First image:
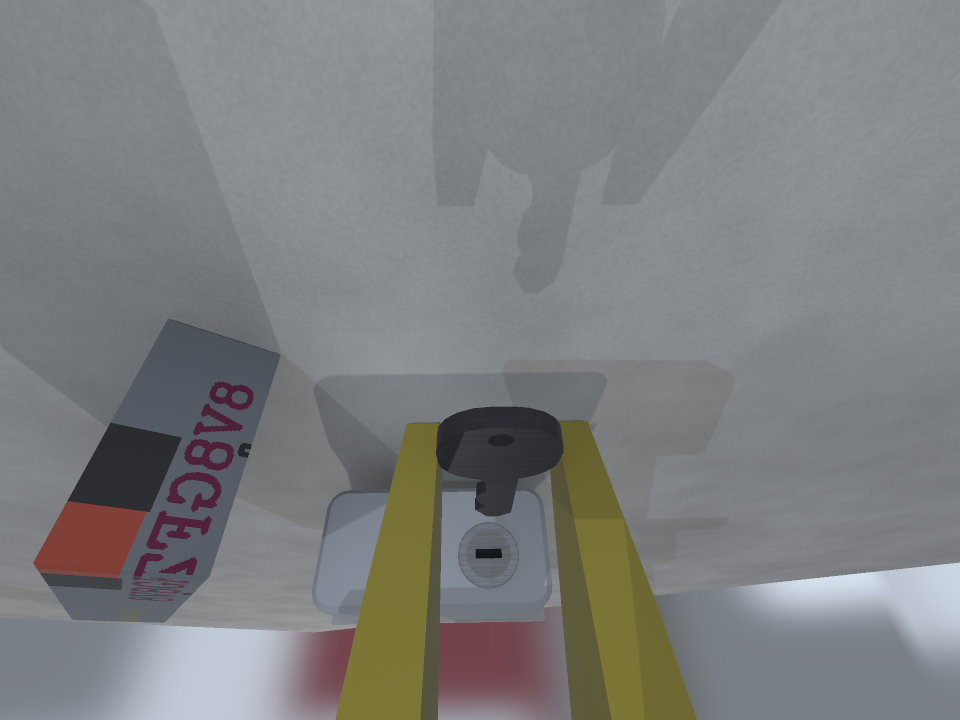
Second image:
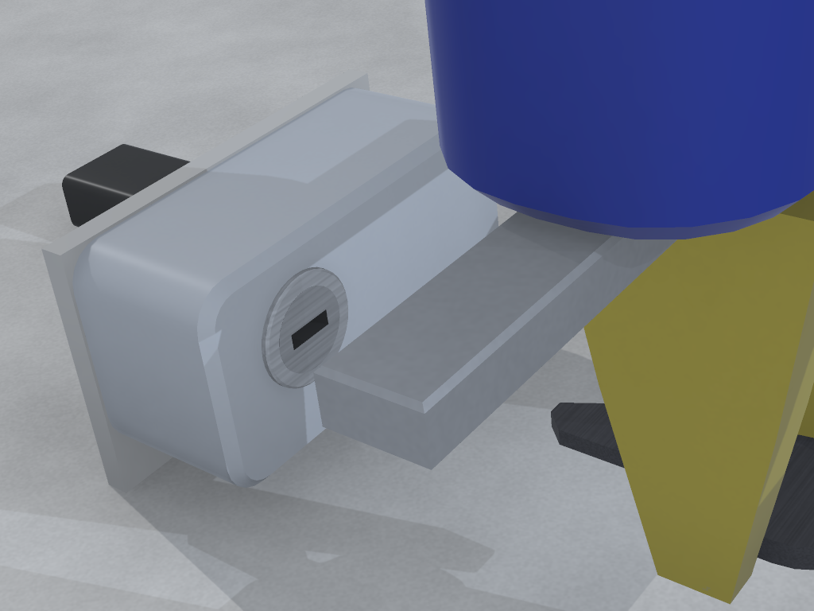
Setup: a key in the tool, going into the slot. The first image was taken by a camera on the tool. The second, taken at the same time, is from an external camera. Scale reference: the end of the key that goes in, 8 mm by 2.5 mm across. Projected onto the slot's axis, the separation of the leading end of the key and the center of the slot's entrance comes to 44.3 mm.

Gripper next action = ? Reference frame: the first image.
It's lined up and straight, so push it straight in.
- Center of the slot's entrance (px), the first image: (488, 553)
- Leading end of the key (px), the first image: (492, 510)
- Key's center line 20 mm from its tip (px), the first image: (495, 479)
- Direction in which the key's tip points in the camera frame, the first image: [0.00, 0.59, 0.81]
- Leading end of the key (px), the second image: (555, 414)
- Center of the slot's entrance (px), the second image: (310, 329)
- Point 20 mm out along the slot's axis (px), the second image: (413, 365)
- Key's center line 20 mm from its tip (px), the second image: (689, 461)
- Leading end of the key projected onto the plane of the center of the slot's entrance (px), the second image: (310, 329)
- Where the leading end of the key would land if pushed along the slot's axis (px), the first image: (488, 553)
